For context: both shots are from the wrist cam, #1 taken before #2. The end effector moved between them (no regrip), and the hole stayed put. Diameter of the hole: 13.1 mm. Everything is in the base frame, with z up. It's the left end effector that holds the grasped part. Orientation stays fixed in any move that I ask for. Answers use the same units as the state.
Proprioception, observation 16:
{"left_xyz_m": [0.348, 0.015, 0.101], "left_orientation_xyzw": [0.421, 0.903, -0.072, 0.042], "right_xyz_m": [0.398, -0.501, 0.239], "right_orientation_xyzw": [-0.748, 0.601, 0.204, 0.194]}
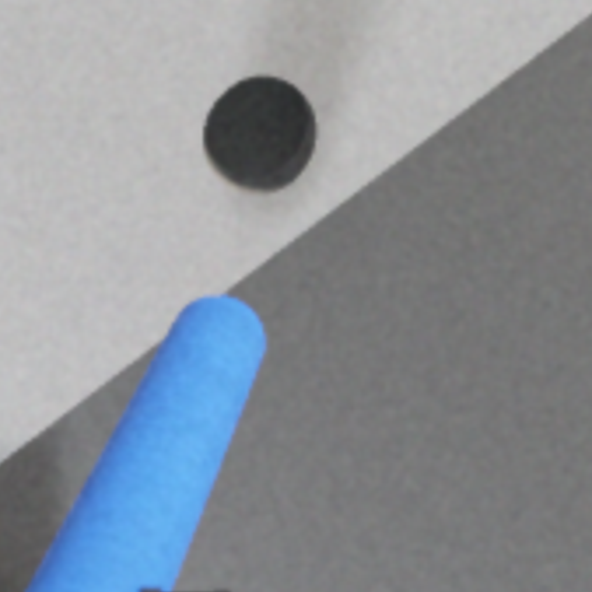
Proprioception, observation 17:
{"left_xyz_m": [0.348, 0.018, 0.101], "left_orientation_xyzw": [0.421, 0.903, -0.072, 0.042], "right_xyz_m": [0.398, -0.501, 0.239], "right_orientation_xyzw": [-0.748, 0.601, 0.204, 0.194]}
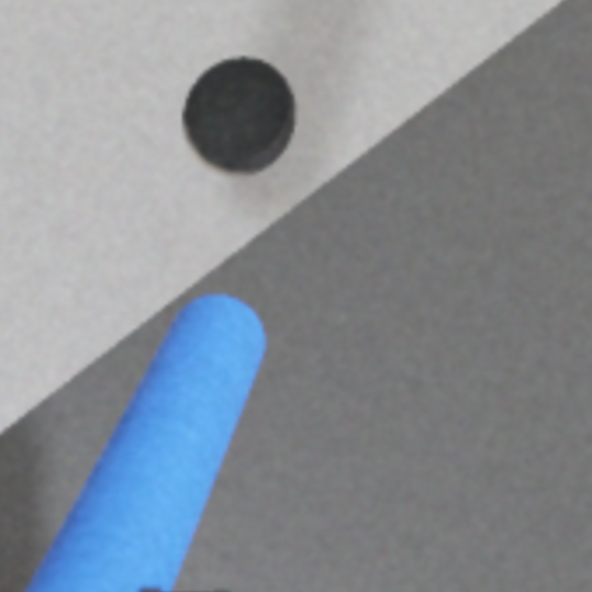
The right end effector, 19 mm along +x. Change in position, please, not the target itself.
[0.019, 0.000, 0.000]
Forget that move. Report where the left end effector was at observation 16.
[0.348, 0.015, 0.101]
